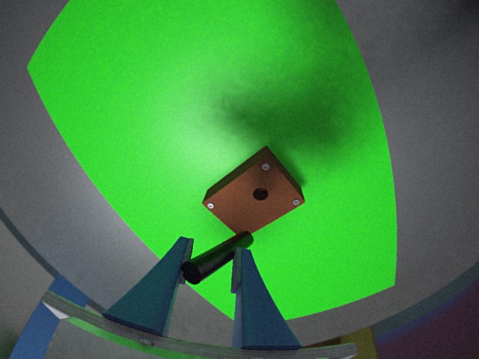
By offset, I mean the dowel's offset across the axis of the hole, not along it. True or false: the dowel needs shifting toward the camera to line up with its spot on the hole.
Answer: True
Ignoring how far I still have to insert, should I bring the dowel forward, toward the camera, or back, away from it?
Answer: I should bring it forward.
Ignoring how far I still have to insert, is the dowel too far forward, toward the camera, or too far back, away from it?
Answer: It's too far back.
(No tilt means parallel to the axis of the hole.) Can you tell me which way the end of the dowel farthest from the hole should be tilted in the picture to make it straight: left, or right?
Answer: Right
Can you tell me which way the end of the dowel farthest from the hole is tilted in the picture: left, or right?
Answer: Left
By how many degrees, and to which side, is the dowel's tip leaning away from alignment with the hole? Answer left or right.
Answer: 22.1 degrees, right
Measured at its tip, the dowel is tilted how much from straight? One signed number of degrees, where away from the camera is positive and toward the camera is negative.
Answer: +26.1°
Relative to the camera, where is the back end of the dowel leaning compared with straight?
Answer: Toward the camera
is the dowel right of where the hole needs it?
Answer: no
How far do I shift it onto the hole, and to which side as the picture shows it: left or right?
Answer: 8.4 mm to the right
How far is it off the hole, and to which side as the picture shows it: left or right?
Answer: 8.4 mm to the left
